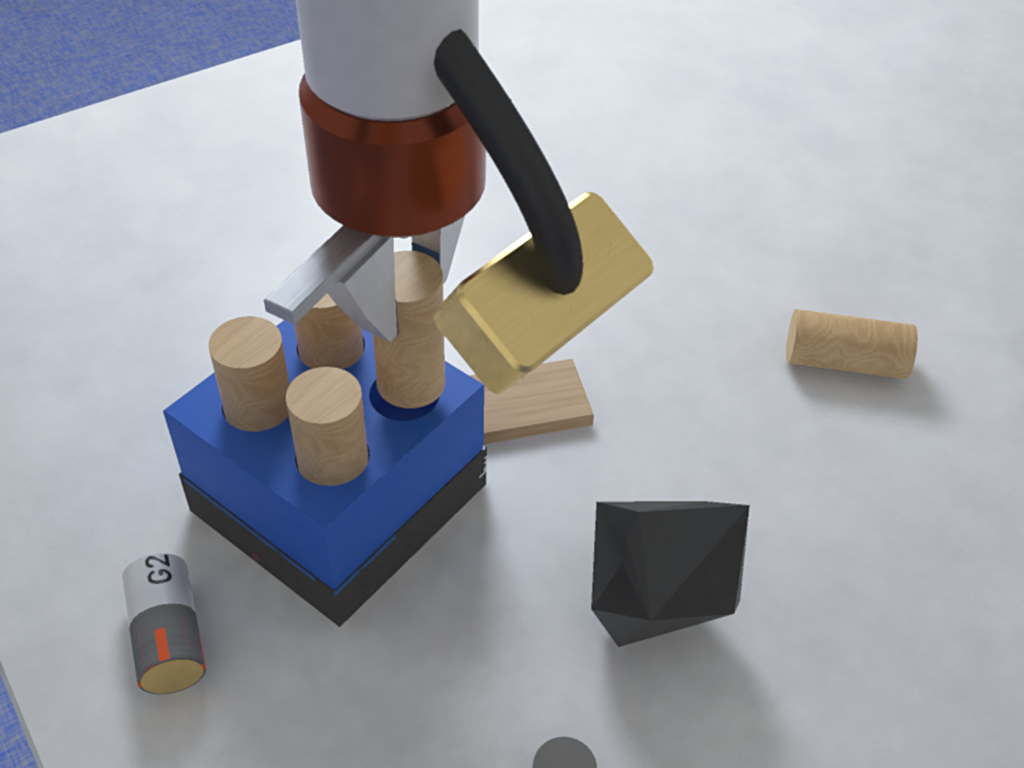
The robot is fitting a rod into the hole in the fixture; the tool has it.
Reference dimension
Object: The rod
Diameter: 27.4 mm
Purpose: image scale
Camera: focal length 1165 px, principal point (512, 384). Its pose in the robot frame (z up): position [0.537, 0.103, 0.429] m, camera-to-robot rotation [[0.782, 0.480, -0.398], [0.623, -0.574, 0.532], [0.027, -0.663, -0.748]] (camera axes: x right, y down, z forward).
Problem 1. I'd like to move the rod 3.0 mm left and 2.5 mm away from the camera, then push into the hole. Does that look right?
Yes. It's already straight, so go ahead.
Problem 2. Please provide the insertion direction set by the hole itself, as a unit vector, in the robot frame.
[0.00, 0.00, -1.00]
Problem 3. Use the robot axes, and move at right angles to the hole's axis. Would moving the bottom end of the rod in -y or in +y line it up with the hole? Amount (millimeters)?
0.3 mm -y
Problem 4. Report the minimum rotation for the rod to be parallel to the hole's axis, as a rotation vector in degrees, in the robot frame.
[0, 0, 0]
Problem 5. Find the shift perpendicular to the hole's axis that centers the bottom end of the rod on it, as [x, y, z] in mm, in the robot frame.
[-3.9, -0.3, 0.0]
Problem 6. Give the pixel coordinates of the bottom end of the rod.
(411, 382)
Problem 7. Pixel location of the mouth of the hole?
(404, 393)
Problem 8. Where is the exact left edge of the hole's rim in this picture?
(368, 396)
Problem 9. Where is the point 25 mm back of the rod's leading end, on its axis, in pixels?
(408, 338)
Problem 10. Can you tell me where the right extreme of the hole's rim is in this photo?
(439, 391)
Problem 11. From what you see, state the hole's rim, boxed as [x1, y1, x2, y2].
[369, 367, 439, 420]
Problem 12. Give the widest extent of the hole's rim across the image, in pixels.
71
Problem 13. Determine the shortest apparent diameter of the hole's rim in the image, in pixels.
53
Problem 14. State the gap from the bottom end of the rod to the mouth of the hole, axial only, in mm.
9.8
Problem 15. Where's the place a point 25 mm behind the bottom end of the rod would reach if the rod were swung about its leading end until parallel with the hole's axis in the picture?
(408, 339)
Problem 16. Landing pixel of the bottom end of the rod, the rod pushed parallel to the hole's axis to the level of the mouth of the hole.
(412, 398)
